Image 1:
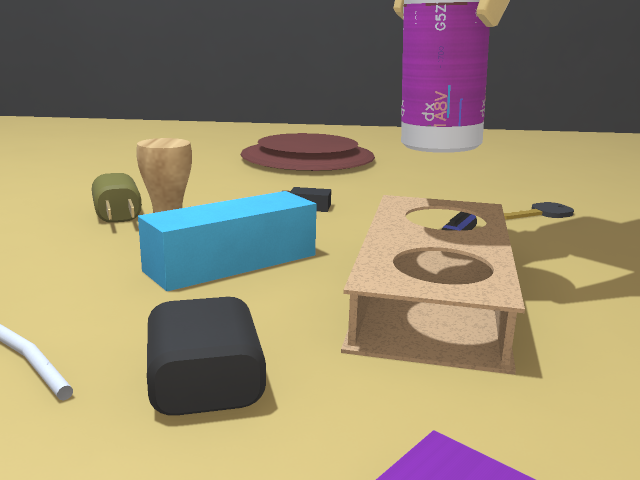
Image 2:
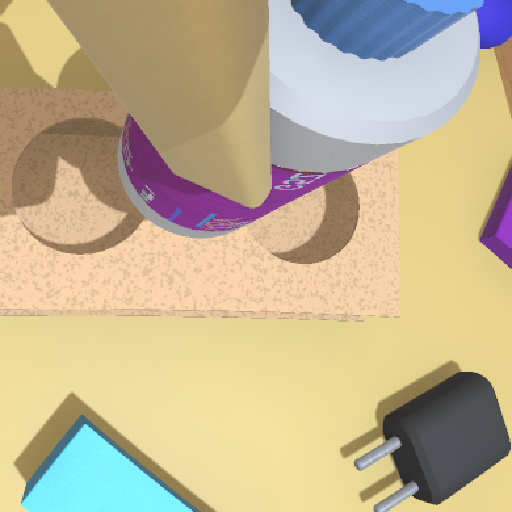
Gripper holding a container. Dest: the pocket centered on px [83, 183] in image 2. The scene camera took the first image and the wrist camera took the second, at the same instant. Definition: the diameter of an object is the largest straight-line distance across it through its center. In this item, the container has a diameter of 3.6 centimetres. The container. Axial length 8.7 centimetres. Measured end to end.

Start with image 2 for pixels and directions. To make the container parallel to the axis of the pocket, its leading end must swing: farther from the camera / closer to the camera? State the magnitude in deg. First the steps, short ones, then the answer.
Leading end at [198, 160]
50 mm back along its center line: [277, 71]
If it were straight, that would be at [278, 57]
The difference has a component of 13.1 px closer to the camera
At about 5.59 px/mm, that's 13.1 / 5.59 = 2.3 mm
Its top leans asin(2.3 / 50) = 3° that way, so its leading end points farther from the camera
Answer: Closer, 3°
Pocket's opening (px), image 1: [445, 217]
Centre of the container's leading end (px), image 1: [441, 145]
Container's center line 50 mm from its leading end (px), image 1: [445, 28]
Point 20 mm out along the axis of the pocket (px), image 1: [449, 179]
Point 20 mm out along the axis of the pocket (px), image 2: [86, 160]
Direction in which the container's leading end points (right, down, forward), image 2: [-0.39, -0.10, 0.92]
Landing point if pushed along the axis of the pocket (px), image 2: [165, 205]
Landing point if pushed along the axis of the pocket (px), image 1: [433, 231]
